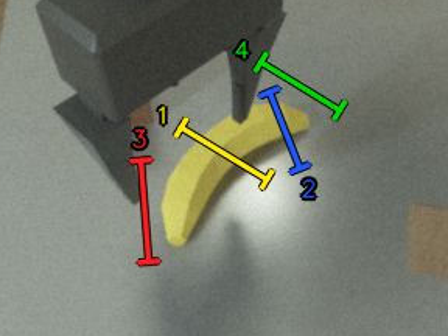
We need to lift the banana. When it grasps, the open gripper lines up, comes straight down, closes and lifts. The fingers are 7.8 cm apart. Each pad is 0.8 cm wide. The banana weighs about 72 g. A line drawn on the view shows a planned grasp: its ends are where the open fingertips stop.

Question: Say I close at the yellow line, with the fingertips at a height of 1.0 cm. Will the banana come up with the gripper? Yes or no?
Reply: Yes
